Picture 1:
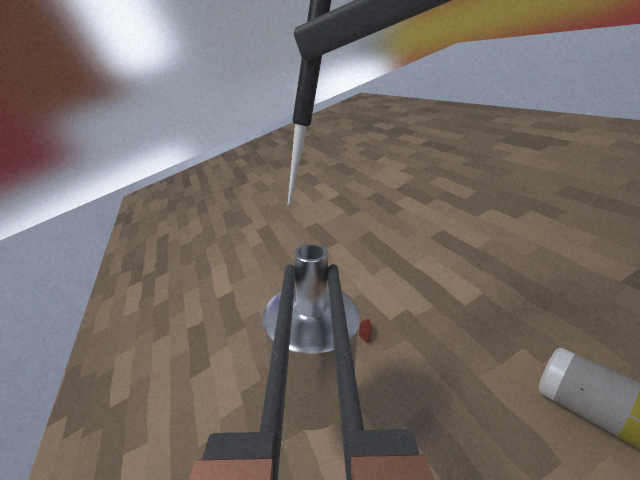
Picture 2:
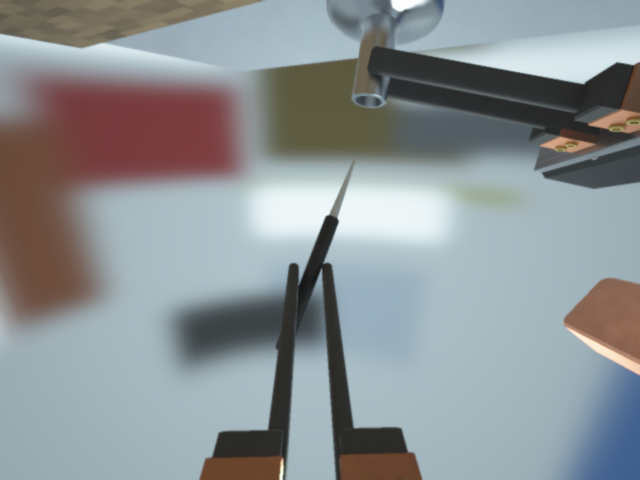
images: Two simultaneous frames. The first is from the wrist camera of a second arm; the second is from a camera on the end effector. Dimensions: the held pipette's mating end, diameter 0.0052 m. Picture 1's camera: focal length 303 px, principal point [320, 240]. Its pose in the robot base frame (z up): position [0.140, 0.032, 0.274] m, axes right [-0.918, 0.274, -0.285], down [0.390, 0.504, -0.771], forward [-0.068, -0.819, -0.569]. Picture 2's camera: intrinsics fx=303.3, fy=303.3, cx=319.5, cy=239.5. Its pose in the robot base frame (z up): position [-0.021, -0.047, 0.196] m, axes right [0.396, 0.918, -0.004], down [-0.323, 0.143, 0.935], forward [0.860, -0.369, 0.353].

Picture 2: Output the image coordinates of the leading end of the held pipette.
[356, 156]
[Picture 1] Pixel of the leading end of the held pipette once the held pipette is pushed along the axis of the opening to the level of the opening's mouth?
[290, 249]
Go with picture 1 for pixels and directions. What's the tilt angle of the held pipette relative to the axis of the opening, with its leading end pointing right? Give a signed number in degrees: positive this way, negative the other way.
-11
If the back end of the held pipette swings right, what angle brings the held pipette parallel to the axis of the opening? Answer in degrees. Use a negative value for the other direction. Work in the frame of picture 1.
-11
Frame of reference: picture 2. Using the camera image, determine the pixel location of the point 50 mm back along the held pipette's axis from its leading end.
[322, 244]
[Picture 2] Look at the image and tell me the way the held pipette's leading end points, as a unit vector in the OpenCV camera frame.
[0.36, -0.93, 0.08]
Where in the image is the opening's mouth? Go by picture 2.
[368, 101]
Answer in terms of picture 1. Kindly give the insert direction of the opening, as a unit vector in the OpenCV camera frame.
[-0.01, 0.87, 0.50]
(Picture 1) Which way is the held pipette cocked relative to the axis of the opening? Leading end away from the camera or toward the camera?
Toward
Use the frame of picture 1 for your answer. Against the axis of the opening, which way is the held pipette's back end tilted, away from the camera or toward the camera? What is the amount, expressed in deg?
Away, 11°
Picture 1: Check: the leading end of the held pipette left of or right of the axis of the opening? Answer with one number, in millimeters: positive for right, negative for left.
-10.3
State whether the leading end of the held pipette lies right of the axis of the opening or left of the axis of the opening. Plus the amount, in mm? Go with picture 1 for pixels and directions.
Left, 10.3 mm
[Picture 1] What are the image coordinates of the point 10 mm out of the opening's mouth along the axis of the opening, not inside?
[311, 234]
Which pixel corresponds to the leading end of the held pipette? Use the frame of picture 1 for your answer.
[288, 204]
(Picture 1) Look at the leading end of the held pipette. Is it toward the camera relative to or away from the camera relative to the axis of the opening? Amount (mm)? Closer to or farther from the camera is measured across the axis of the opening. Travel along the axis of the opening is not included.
Away, 2.7 mm
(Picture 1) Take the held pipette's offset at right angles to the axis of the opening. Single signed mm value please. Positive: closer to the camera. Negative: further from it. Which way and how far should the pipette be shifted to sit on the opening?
2.7
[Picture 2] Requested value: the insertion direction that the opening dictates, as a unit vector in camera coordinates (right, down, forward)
[0.15, -0.99, -0.07]
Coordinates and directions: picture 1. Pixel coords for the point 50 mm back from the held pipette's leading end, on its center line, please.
[307, 85]
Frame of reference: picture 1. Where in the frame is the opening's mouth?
[311, 251]
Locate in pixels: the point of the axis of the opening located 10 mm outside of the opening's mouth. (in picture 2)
[365, 122]
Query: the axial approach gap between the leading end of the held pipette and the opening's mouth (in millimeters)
24.5 mm
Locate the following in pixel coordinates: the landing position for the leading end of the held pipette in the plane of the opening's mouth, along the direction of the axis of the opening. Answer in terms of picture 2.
[363, 108]
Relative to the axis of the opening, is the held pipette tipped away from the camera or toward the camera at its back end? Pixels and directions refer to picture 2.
Toward
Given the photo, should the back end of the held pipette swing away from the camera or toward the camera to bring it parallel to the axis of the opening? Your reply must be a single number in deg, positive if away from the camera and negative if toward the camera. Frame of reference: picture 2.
10
